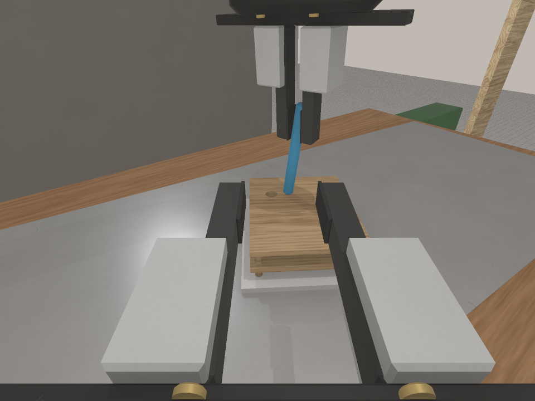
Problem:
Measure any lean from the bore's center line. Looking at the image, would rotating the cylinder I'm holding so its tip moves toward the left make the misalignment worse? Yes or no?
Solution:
Yes
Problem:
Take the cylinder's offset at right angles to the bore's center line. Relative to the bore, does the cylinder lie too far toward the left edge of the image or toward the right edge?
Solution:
It lies too far toward the right edge.
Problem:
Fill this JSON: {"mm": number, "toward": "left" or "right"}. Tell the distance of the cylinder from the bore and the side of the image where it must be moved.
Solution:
{"mm": 13.3, "toward": "left"}
